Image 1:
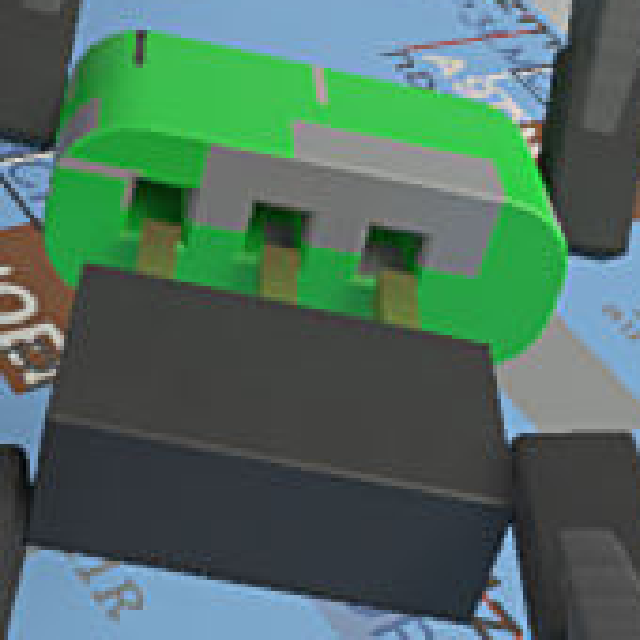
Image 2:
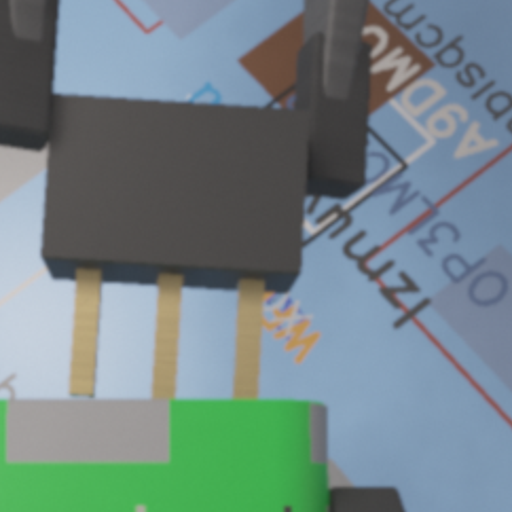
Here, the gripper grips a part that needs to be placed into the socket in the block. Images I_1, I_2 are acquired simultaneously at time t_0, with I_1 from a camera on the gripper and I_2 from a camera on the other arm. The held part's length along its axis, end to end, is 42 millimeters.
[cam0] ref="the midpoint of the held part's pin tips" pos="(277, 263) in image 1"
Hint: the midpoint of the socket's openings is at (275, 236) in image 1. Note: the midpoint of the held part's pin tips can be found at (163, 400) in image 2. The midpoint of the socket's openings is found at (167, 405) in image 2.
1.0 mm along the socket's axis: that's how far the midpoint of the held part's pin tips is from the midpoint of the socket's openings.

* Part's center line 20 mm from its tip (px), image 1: (273, 371)
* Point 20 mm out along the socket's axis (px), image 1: (284, 343)
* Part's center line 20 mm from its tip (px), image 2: (171, 266)
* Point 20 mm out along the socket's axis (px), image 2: (168, 268)
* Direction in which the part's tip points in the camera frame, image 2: [-0.06, 1.00, -0.07]
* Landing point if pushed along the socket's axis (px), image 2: (163, 406)
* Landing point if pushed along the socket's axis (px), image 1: (276, 258)
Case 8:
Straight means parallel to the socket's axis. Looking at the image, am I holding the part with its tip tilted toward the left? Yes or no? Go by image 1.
No
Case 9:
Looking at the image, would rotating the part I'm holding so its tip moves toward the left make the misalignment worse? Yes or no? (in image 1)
No
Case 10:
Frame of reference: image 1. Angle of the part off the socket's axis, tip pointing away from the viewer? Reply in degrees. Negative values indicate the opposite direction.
1
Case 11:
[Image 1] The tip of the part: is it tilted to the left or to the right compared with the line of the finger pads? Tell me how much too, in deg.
0°
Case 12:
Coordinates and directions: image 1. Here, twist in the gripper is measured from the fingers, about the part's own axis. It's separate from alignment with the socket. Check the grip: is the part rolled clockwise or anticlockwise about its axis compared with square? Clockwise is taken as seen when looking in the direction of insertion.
Clockwise
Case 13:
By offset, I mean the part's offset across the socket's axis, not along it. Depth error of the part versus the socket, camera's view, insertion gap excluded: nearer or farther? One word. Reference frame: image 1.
farther
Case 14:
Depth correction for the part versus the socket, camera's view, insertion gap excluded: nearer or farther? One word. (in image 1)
nearer
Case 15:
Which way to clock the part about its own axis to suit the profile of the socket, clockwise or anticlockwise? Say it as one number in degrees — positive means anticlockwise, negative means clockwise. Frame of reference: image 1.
-1
